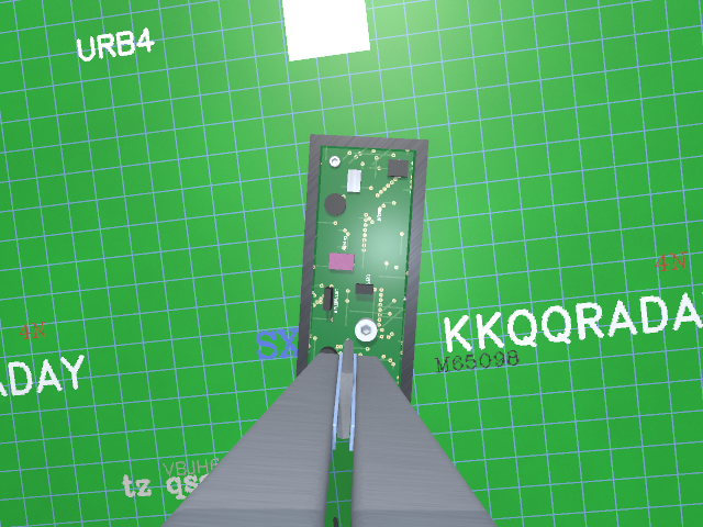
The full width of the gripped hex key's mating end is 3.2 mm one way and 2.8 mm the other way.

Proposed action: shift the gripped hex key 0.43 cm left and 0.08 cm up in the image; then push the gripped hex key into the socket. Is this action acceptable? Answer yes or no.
No. That move goes the wrong way. Swing the gripped hex key's back end 3° left, pivoting on its tip. Move the gripped hex key 0.43 cm right and 0.08 cm up in the image. Then guide it straight in.
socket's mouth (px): (365,330)
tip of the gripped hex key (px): (348,343)
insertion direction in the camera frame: [0.07, -0.04, 1.00]
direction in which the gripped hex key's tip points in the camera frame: [0.01, -0.05, 1.00]
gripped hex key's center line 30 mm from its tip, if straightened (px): (339,368)
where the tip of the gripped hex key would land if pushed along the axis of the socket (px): (353,332)
